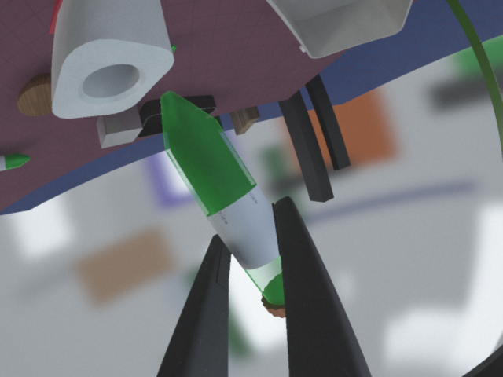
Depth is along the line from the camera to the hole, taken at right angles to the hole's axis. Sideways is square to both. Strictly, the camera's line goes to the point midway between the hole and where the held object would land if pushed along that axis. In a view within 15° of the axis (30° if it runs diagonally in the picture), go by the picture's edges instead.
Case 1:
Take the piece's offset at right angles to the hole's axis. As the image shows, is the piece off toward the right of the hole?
Yes
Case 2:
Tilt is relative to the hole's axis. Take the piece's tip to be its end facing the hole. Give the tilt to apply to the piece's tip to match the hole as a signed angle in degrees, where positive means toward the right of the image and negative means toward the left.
+13°
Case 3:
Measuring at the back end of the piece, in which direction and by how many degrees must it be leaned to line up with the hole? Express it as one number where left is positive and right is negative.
+13°
